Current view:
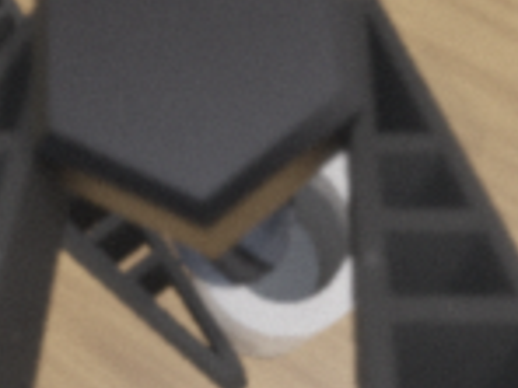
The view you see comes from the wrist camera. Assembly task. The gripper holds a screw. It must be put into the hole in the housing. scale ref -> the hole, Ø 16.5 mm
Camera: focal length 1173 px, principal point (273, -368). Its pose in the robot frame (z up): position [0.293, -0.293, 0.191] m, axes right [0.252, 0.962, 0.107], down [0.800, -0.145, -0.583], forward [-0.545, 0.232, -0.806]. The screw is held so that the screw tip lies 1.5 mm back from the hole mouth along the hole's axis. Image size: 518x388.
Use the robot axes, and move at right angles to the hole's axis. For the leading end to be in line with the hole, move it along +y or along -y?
+y
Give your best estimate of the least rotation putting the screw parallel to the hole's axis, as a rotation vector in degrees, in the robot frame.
[-4, 4, 0]
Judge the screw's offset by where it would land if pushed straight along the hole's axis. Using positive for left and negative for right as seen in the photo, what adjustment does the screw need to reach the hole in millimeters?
-7 mm
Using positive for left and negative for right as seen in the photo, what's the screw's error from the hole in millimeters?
+7 mm
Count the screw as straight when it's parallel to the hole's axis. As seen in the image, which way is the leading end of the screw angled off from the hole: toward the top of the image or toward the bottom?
bottom
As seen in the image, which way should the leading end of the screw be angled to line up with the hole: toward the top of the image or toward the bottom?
top
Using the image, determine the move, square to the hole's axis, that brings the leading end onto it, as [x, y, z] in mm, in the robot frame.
[2.5, 6.4, 0.2]
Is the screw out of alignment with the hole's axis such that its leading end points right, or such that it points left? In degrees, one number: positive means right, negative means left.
5
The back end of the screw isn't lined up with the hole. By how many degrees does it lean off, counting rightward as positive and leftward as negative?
-5°
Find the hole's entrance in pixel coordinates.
(285, 229)
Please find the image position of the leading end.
(231, 219)
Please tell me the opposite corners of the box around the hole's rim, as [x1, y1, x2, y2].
[220, 158, 350, 304]
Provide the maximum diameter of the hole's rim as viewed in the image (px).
146 px
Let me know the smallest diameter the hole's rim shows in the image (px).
130 px
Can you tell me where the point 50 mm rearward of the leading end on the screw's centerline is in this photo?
(206, 101)
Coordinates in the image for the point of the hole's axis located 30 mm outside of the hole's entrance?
(308, 186)
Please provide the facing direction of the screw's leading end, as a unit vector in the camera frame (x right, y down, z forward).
[0.02, 0.61, 0.79]
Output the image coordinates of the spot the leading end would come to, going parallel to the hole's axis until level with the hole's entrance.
(231, 221)
